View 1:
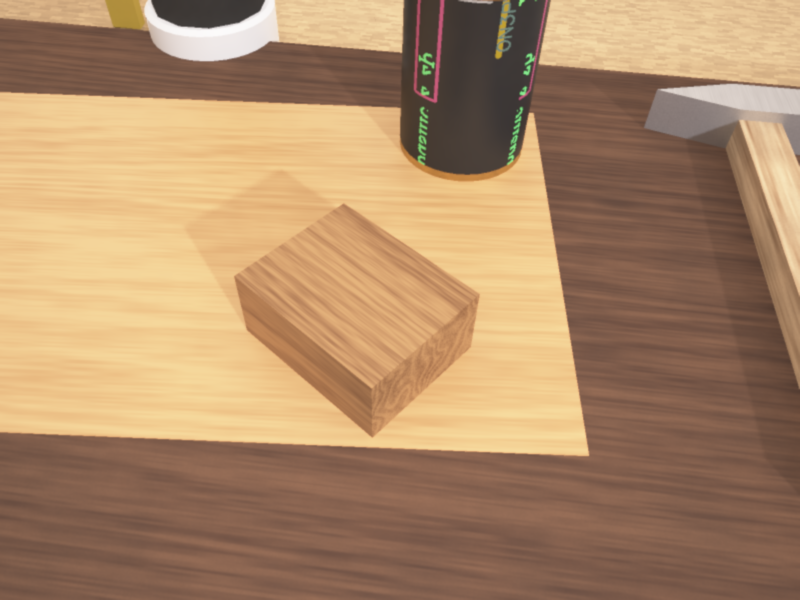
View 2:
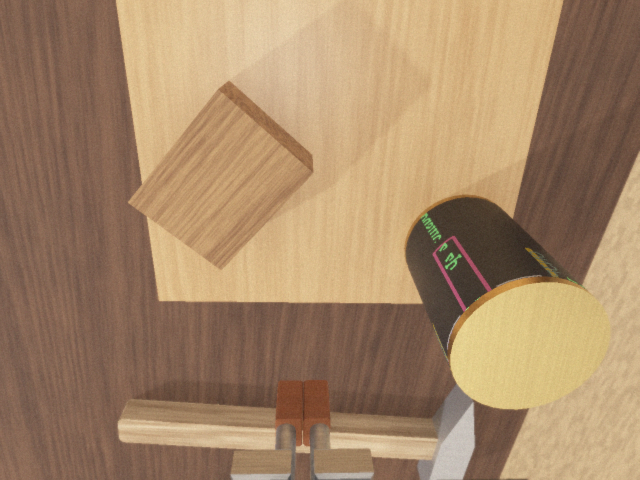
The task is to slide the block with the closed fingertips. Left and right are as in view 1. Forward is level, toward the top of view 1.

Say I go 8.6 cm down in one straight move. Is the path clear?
Yes.
